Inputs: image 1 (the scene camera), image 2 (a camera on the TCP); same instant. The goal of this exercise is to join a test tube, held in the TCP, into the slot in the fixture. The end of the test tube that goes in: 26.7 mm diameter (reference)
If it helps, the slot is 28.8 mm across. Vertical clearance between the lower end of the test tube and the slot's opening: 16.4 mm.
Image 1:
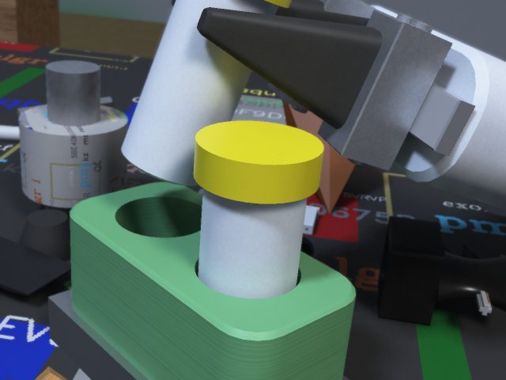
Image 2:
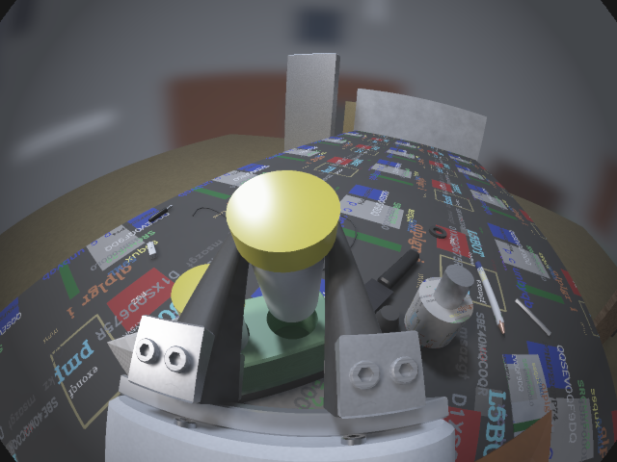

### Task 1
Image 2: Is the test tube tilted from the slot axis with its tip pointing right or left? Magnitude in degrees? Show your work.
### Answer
Tip at (292, 298)
50 mm back along its center line: (285, 239)
If it were straight, that would be at (293, 210)
The difference has a component of 6.4 px left
At about 2.82 px/mm, that's 6.4 / 2.82 = 2.3 mm
Its top leans asin(2.3 / 50) = 3° that way, so its tip points right
Answer: Right, 3°

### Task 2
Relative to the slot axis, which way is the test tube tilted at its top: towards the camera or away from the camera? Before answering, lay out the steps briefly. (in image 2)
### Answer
If it were straight, the test tube would be seen about 41° from end-on
It's seen about 23° from end-on
Its top leans 41 - 23 = 18° towards the camera, so its tip points away from the camera
Answer: Towards

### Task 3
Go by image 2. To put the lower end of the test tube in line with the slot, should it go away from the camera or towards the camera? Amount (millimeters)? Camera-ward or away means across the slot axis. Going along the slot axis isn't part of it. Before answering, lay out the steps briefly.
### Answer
Image 2: tip at (292, 298), slot at (292, 317)
Image 1: tip at (163, 166), slot at (162, 216)
Let g be the gap along the axis, d the offset away from image 2's camera, and s the offset to the right in image 2
s ≈ -0.2 mm
In image 2 it looks 10.0 mm out along the axis: 0.59 g + 0.81 d = 10.0
In image 1 it looks 14.6 mm out along the axis: 0.9 g - 0.12 d + 0.42 s = 14.6
Solving: g = 16.4 mm, d = 0.4 mm
Answer: Towards, 0.4 mm

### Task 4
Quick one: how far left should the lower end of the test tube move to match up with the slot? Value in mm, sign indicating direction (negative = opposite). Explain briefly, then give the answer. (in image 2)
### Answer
Tip at (292, 298), slot at (292, 317)
Gap along the axis ≈ 16.4 mm
Pushed straight in, it lands at (291, 317)
Its miss has a component of 0.4 px left
Scale that way ≈ 1.79 px/mm
Offset = 0.4 / 1.79 = 0.2 mm
Answer: -0.2

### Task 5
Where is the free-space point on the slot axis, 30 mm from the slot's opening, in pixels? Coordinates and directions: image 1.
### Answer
(166, 122)

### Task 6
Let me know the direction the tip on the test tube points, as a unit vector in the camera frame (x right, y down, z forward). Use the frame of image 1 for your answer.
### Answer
[-0.38, 0.87, 0.30]

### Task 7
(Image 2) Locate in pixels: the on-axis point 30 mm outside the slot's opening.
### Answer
(292, 280)

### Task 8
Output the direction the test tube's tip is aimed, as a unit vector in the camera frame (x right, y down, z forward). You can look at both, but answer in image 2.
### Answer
[-0.02, 0.63, 0.77]

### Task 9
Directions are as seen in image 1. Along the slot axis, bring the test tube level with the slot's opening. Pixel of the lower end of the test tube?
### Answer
(161, 216)
